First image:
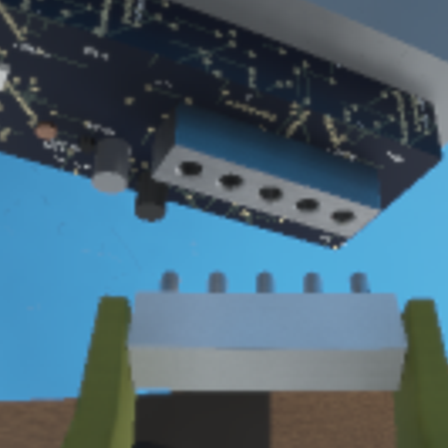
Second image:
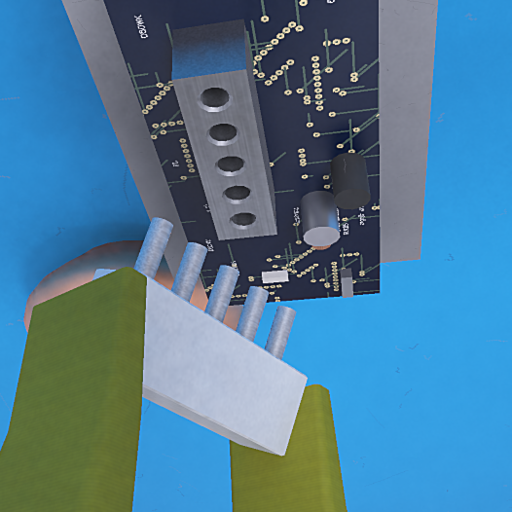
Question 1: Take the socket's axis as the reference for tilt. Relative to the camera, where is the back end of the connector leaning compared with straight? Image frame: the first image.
Toward the camera
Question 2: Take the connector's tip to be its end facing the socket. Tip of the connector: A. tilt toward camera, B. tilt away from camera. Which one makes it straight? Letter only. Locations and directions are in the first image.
A
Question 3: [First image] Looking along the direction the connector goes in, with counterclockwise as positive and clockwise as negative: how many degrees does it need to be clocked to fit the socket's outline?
-27°
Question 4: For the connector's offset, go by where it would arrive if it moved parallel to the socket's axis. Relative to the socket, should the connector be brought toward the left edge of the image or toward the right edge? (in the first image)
It should be brought toward the right edge.
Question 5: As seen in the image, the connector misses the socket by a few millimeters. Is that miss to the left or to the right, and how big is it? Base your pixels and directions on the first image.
To the left, 1 mm
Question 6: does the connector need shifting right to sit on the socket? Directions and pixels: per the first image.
yes
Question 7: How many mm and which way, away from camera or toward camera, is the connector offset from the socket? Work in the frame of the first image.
2 mm toward the camera.
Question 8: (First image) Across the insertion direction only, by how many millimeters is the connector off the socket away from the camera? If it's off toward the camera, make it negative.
-2 mm
